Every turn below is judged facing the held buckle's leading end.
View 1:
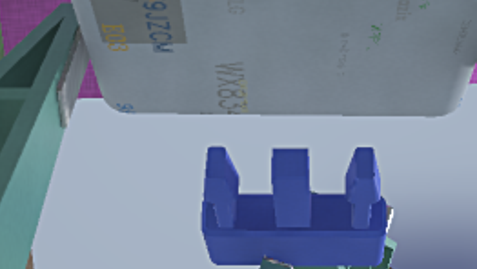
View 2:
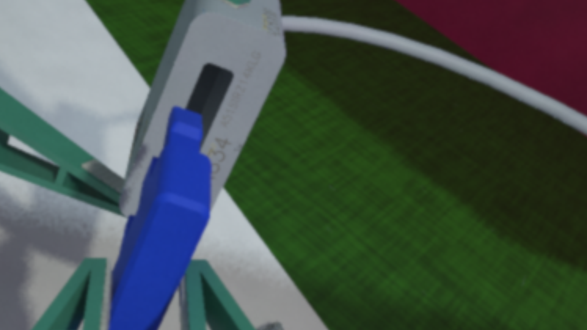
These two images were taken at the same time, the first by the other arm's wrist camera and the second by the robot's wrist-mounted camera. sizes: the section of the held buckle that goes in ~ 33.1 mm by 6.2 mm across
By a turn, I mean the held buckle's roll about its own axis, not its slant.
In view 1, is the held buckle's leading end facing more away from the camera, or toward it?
Toward

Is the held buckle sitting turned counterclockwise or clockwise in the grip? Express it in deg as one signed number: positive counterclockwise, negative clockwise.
19

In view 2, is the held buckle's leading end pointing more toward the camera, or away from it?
Away
